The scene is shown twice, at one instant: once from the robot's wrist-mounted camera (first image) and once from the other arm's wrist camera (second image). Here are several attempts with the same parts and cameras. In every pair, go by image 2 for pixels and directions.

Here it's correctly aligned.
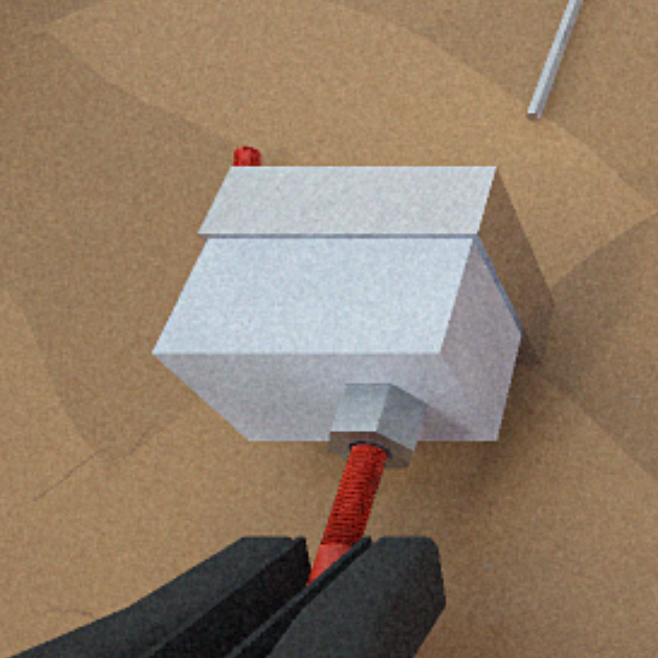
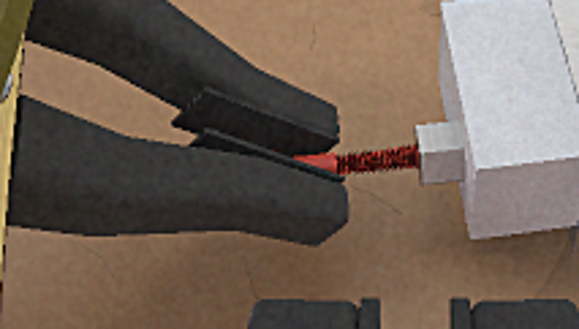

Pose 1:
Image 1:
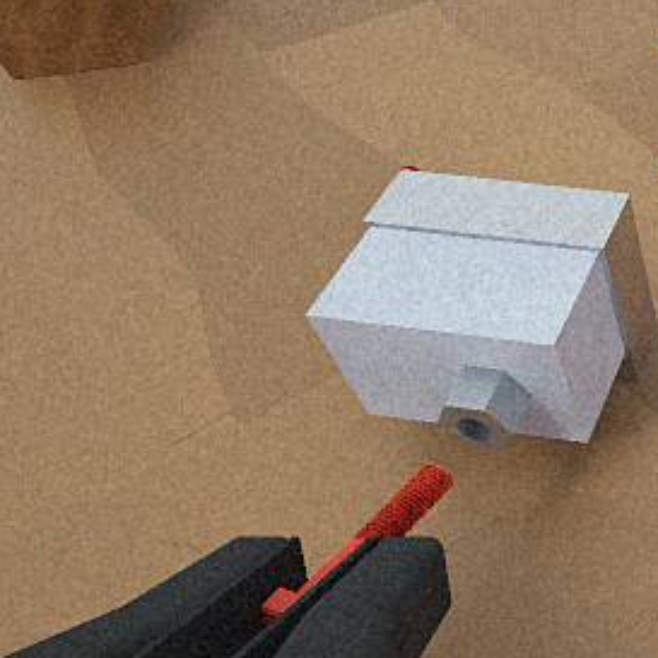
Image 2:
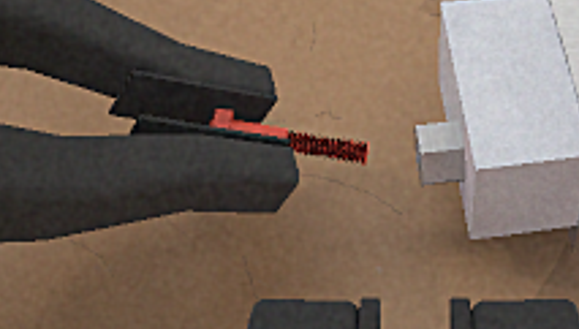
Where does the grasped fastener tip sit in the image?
[367, 153]

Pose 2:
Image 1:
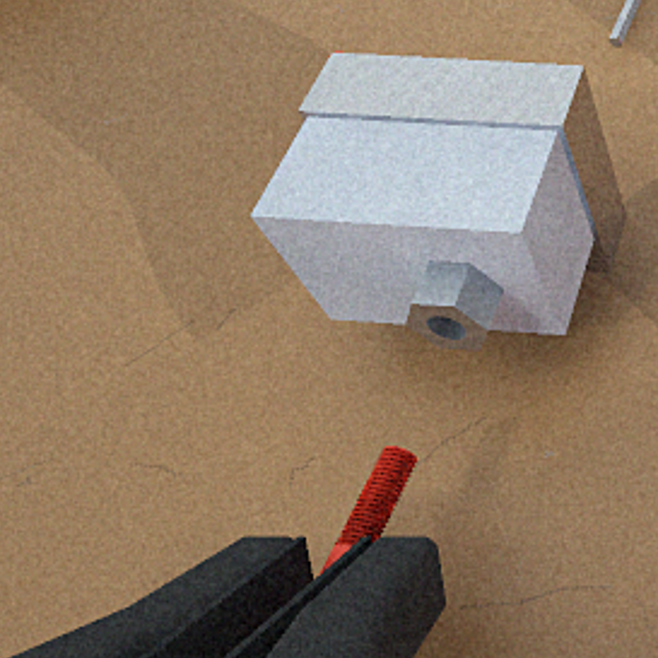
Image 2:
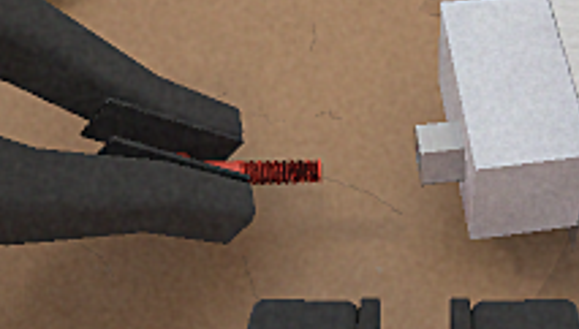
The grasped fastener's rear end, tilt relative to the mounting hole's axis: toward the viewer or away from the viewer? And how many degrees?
Away, 3°
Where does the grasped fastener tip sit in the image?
[321, 171]

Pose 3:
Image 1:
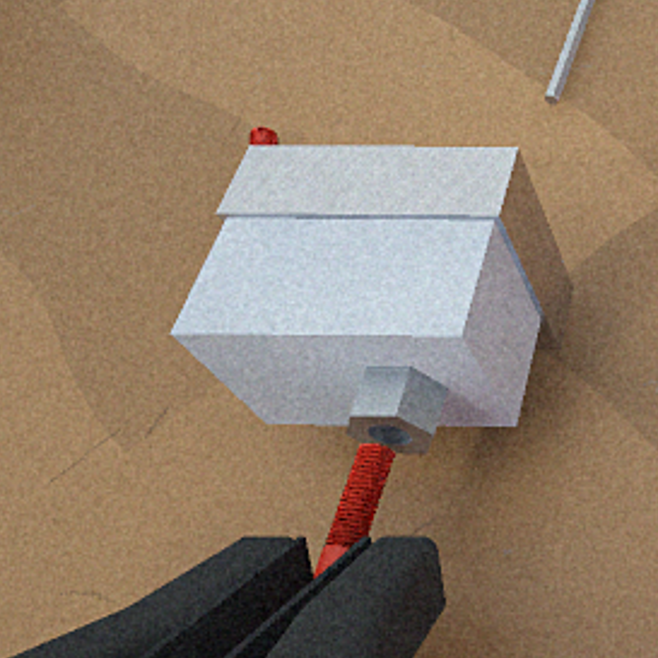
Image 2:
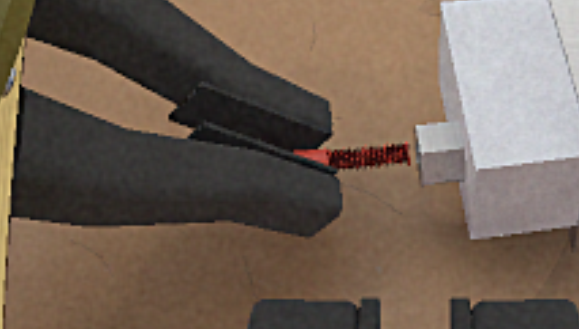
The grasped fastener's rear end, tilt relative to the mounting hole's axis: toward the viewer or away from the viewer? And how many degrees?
Away, 3°
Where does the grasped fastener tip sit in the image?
[409, 153]

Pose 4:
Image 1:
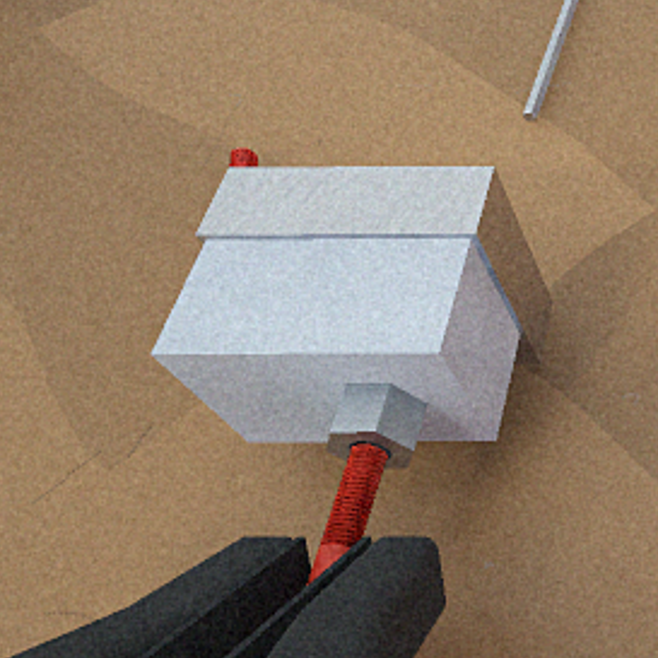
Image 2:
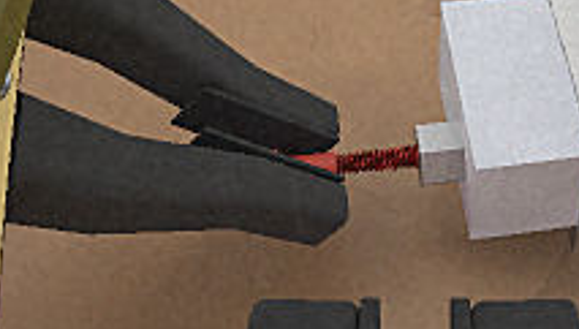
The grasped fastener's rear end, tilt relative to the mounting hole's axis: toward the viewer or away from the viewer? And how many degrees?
0°
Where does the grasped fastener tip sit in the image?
[417, 156]

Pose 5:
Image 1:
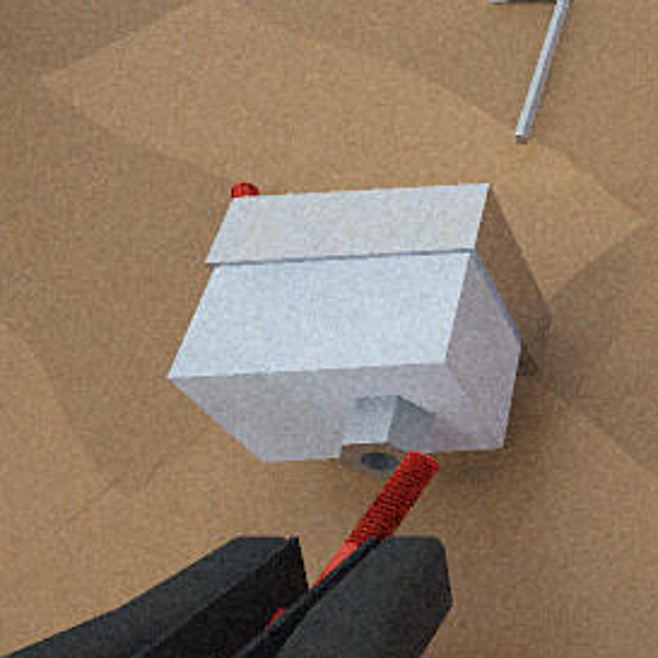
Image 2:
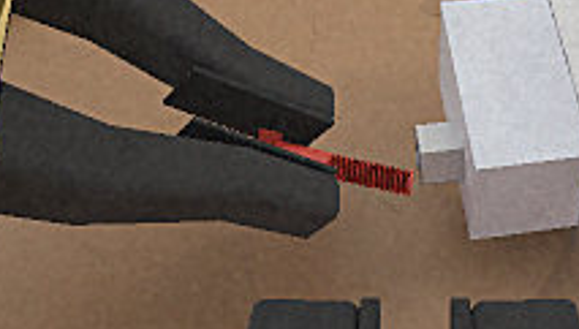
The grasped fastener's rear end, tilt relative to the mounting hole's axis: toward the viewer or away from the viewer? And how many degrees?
Away, 12°
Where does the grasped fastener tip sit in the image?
[411, 183]
